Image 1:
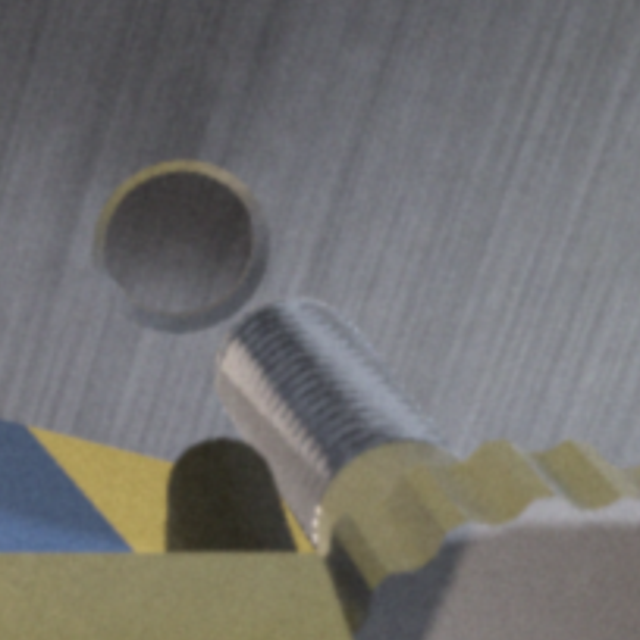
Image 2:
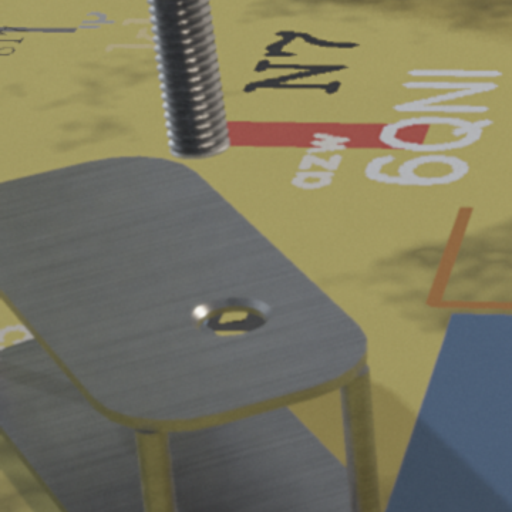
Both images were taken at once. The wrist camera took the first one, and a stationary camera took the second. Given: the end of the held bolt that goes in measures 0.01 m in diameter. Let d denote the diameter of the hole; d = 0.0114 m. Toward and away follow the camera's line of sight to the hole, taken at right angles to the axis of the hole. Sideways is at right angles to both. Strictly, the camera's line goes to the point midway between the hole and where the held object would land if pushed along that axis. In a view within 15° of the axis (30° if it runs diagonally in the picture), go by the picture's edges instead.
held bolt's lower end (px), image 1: (287, 365)
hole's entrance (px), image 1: (181, 247)
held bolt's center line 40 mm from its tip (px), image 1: (467, 614)
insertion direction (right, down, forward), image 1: [-0.04, -0.35, 0.94]
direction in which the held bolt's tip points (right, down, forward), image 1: [-0.13, -0.37, 0.92]
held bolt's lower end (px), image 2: (200, 149)
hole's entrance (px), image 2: (231, 316)
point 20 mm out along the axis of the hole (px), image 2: (219, 206)
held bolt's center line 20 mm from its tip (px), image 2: (183, 31)
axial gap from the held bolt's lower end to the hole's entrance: 29 mm
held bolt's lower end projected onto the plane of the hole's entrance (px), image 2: (217, 308)
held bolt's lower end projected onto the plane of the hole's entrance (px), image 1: (232, 248)
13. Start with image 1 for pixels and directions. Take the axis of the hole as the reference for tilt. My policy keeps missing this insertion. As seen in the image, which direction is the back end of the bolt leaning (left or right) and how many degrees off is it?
Right, 4.3 degrees
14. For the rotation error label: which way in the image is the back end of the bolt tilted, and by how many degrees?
Right, 4.3°
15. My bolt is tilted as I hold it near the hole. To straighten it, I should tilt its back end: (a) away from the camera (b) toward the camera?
b
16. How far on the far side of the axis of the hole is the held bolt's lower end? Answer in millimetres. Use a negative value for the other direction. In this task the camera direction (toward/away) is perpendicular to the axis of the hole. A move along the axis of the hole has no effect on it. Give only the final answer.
2
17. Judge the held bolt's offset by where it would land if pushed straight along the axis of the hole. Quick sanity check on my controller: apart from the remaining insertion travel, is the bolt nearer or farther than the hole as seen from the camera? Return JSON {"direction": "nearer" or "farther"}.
{"direction": "farther"}
